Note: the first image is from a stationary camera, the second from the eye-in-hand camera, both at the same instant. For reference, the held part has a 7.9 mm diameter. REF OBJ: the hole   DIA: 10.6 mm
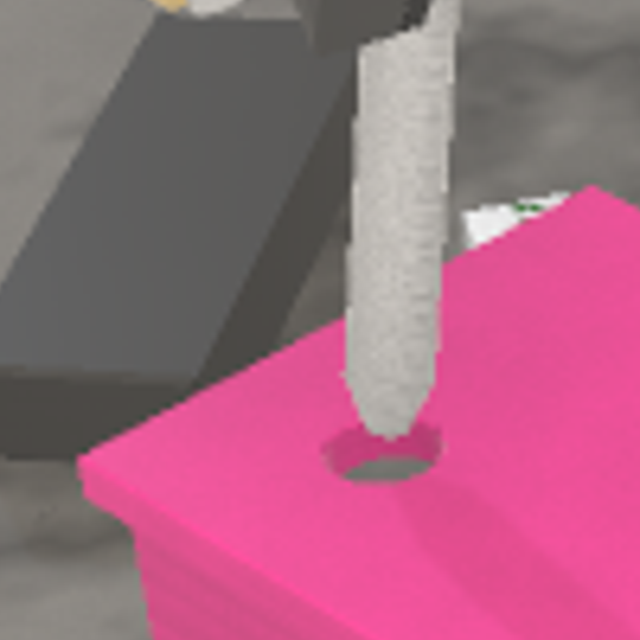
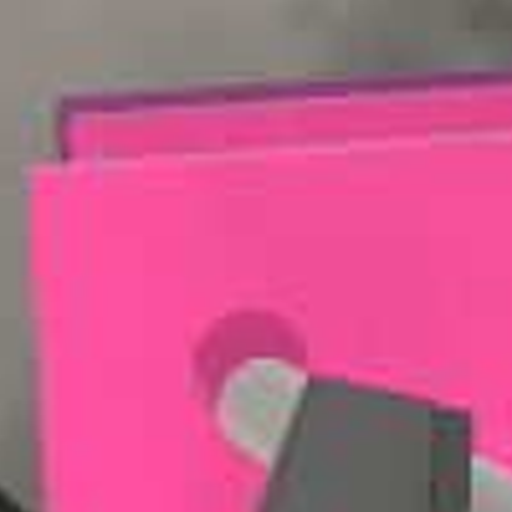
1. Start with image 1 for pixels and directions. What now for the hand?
Tilt the held part's tail end 11 deg to the left and 16 deg nearer to the camera, pivoting on its tip. Move the held part 1.4 mm further from the camera. Then guide it straight in.
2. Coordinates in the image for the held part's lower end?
(386, 430)
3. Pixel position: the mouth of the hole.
(383, 448)
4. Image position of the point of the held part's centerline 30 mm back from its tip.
(405, 92)
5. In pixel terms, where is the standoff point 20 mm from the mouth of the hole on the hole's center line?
(356, 253)
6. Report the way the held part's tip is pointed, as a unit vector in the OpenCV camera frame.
[-0.11, 0.91, 0.40]
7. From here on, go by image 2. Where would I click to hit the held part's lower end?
(245, 394)
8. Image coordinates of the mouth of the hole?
(249, 369)
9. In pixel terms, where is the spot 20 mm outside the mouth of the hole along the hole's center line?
(249, 451)
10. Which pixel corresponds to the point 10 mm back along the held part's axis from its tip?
(281, 415)
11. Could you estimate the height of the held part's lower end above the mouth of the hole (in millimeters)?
2.7 mm
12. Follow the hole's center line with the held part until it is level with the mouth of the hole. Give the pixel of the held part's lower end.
(245, 384)
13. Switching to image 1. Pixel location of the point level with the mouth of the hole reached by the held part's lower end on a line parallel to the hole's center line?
(390, 456)
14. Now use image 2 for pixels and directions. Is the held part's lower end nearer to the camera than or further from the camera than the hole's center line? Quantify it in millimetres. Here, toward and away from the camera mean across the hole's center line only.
Further, 1.4 mm
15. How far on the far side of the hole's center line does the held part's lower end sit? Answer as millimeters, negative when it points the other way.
1.4
